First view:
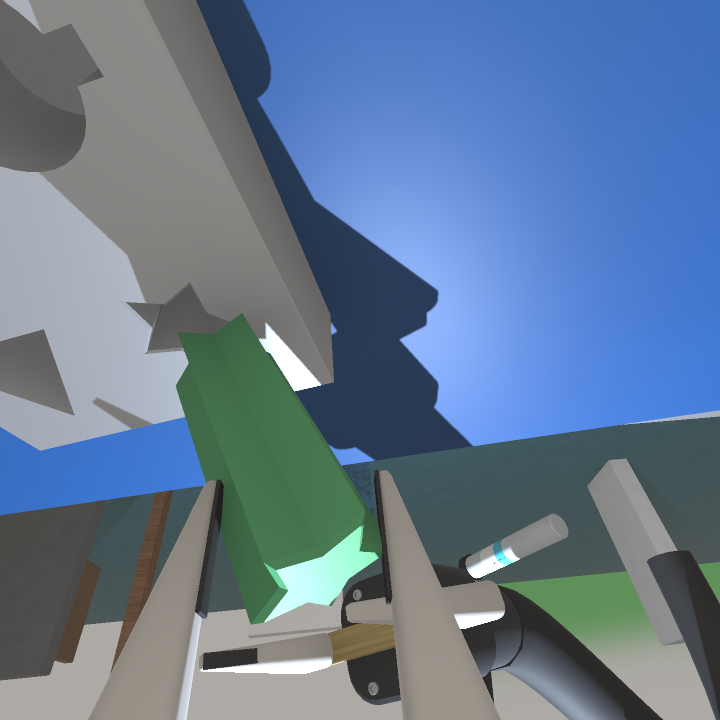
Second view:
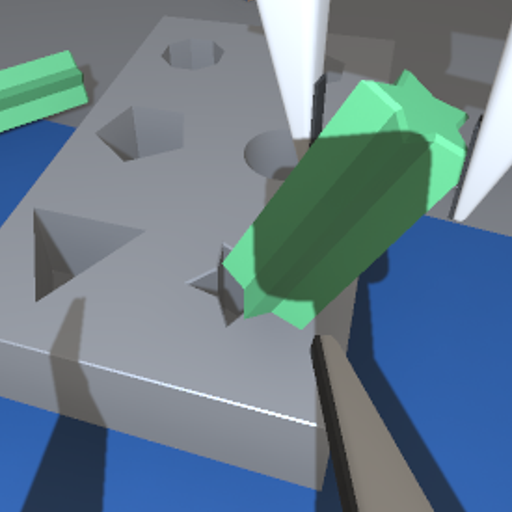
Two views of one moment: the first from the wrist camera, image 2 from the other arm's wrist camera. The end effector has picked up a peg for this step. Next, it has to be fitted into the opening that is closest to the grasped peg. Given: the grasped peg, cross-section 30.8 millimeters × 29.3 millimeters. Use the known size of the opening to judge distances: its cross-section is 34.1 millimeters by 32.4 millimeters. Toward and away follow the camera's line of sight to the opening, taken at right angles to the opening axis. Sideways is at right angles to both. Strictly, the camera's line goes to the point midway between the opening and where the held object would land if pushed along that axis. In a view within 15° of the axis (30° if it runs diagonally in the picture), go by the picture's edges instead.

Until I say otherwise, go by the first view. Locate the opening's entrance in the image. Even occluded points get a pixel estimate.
(184, 328)
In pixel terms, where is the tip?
(220, 354)
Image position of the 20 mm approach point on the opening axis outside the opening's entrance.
(170, 376)
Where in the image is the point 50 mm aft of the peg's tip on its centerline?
(274, 468)
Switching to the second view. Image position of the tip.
(266, 288)
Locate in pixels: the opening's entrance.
(241, 281)
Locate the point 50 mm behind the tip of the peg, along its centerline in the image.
(356, 188)
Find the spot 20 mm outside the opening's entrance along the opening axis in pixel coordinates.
(242, 239)
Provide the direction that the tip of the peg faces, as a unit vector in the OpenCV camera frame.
[-0.38, 0.63, 0.67]
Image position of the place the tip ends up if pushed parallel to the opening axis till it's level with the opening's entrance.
(265, 304)
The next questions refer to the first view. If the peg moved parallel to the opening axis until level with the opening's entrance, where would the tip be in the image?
(223, 336)
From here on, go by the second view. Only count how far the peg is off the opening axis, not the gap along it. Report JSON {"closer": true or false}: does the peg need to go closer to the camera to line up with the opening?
{"closer": false}
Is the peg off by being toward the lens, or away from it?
Toward the lens, 9 mm.
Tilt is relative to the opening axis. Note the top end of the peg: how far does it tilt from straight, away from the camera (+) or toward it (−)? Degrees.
-3°
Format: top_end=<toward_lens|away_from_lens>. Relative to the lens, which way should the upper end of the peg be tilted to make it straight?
top_end=away_from_lens
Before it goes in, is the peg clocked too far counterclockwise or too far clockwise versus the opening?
clockwise
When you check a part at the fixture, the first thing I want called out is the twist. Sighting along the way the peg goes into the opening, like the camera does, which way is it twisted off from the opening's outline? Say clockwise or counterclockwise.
clockwise
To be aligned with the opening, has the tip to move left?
Yes
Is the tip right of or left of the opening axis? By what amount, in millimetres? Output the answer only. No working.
Right, 8 mm
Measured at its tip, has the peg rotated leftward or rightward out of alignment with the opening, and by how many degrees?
Leftward, 25°
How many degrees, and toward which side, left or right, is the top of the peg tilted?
25 degrees, right
